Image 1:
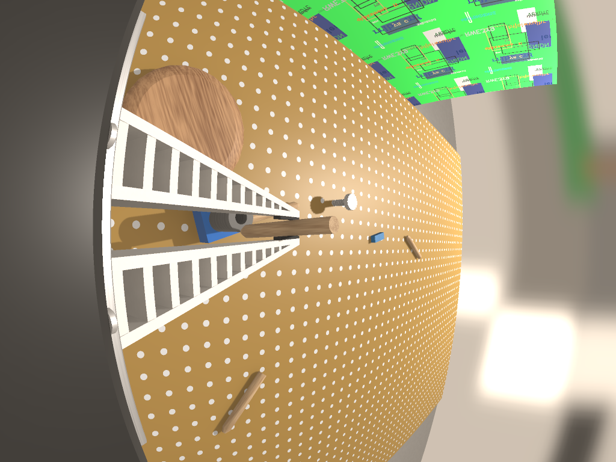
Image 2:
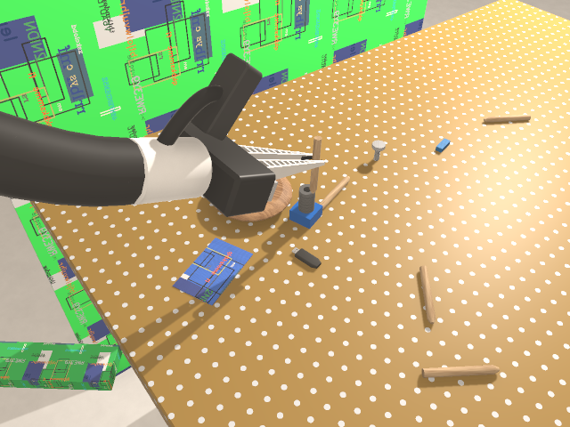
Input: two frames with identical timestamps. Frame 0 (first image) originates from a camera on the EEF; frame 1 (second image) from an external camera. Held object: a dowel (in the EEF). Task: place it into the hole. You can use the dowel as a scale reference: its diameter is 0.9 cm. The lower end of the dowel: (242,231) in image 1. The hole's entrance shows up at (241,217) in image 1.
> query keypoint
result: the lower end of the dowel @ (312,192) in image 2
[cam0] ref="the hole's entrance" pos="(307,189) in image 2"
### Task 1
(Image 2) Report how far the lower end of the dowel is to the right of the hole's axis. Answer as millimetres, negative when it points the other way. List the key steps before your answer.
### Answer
Leading end at (312,192), hole at (307,189)
Gap along the axis ≈ 1.9 mm
Pushed straight in, it lands at (312,193)
Its miss has a component of 5.8 px to the right
Scale that way ≈ 0.82 px/mm
Offset = 5.8 / 0.82 = 7.1 mm
Answer: +7.1
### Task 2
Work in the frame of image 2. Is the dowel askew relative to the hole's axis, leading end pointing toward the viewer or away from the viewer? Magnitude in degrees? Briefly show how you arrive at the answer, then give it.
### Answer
If it were straight, the dowel would be seen about 48° from end-on
It's seen about 54° from end-on
Its rear end leans 54 - 48 = 6° away from the viewer, so its leading end points toward the viewer
Answer: toward, 6 deg
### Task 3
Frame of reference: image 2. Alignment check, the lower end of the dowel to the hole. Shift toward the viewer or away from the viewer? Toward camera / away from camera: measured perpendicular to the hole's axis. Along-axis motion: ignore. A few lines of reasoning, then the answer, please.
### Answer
Image 2: leading end at (312,192), hole at (307,189)
Image 1: leading end at (242,231), hole at (241,217)
Let g be the gap along the axis, d the offset away from image 2's camera, and s the offset to the right in image 2
s ≈ 7.0 mm
In image 2 it looks -3.2 mm out along the axis: 0.75 g + 0.66 d = -3.2
In image 1 it looks 9.8 mm across the axis (down is positive): -0.65 d + 0.76 s = 9.8
Solving: g = 1.8 mm, d = -6.9 mm
Answer: away
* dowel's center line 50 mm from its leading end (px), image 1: (296,227)
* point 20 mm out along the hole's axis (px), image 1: (257,216)
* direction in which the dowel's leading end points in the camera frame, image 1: [-0.77, 0.05, 0.64]
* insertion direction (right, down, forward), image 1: [-0.71, -0.01, 0.70]
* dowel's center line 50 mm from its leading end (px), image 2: (316,157)
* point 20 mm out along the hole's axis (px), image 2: (308,176)
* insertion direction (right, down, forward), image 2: [-0.02, 0.72, 0.70]
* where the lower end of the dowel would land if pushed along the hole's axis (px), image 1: (241,231)
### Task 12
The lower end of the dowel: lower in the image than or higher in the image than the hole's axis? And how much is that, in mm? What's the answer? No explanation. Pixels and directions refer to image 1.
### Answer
lower, 9.9 mm
